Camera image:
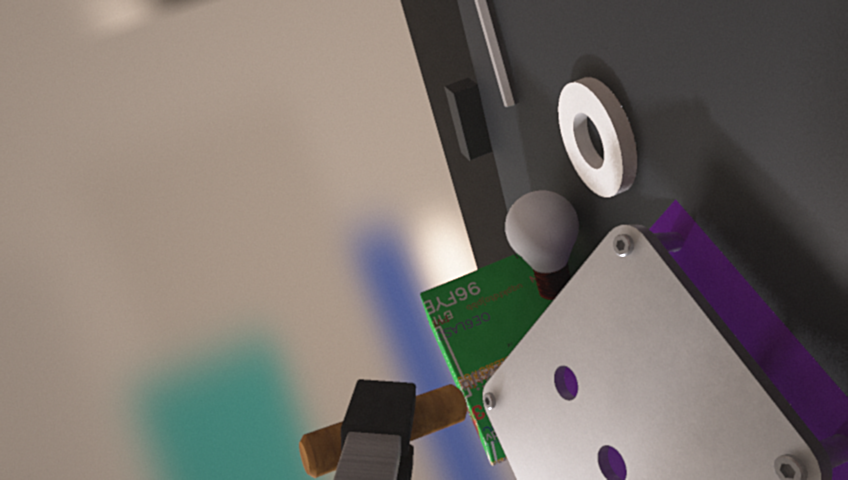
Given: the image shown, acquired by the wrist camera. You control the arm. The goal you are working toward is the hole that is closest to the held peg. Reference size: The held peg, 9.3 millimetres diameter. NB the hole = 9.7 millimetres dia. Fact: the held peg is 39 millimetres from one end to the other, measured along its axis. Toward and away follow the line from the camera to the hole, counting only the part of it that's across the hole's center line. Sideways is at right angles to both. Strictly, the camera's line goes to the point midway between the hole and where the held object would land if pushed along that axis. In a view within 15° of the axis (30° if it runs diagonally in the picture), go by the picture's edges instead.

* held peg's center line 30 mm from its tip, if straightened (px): [345, 426]

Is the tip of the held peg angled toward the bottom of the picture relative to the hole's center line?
no

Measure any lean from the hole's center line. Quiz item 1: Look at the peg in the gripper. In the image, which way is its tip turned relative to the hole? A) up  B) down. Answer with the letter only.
A
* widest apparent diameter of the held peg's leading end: 29 px
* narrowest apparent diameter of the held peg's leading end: 12 px
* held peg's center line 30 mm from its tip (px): [345, 442]

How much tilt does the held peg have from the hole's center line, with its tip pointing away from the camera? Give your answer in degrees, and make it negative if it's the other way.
-4

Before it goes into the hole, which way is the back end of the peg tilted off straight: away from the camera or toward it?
The back end is tilted 4° away from the camera.
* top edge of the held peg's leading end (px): [455, 387]
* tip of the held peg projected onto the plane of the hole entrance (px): [566, 378]

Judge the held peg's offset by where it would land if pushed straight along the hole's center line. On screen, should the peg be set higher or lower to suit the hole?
lower

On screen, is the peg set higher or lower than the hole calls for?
higher
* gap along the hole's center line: 35.0 mm
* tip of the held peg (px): [459, 401]
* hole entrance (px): [565, 382]
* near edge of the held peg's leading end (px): [466, 399]
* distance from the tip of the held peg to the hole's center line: 1.5 mm
